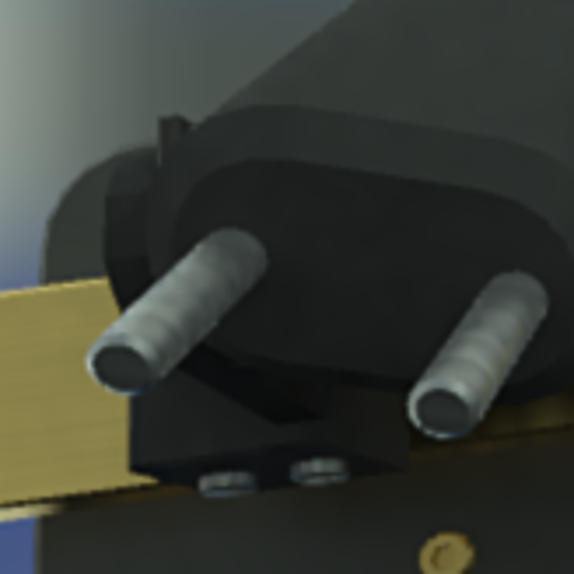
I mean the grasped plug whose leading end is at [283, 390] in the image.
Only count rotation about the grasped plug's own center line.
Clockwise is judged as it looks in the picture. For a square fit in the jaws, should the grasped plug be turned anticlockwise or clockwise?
Anticlockwise
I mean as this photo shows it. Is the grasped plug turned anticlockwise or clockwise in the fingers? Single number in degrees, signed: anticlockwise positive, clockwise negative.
-19
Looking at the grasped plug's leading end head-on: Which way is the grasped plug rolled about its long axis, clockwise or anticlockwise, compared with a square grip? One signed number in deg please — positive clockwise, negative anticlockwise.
19
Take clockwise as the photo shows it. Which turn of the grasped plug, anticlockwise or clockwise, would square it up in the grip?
Anticlockwise
